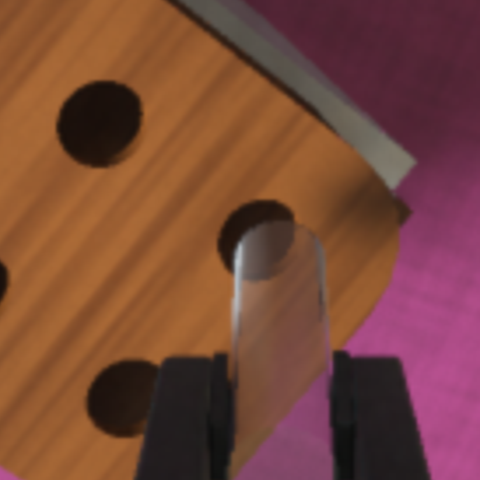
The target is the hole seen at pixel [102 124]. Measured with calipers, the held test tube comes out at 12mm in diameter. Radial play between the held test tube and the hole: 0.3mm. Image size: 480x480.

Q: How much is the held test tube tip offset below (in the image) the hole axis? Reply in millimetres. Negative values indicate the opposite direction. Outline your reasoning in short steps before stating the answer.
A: Tip at (280, 257), hole at (102, 124)
Gap along the axis ≈ 14.4 mm
Pushed straight in, it lands at (252, 218)
Its miss has a component of 107.8 px toward the bottom of the picture
Scale that way ≈ 6.77 px/mm
Offset = 107.8 / 6.77 = 15.9 mm
Answer: +15.9

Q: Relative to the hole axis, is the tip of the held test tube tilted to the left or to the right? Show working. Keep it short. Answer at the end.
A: Tip at (280, 257)
30 mm back along its center line: (281, 379)
If it were straight, that would be at (351, 355)
The difference has a component of 67.1 px to the left
At about 8.22 px/mm, that's 67.1 / 8.22 = 8.2 mm
Its rear end leans asin(8.2 / 30) = 16° that way, so its tip points to the right
Answer: right

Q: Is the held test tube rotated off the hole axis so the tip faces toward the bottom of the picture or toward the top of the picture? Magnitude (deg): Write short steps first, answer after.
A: Tip at (280, 257)
30 mm back along its center line: (281, 379)
If it were straight, that would be at (351, 355)
The difference has a component of 20.8 px toward the bottom of the picture
At about 7.74 px/mm, that's 20.8 / 7.74 = 2.7 mm
Its rear end leans asin(2.7 / 30) = 5° that way, so its tip points toward the top of the picture
Answer: up, 5°

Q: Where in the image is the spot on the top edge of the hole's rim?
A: (101, 80)

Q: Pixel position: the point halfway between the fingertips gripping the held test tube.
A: (281, 380)

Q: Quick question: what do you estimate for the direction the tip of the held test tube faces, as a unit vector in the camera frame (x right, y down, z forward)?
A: [0.01, -0.37, 0.93]

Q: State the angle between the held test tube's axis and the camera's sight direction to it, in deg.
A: 28°
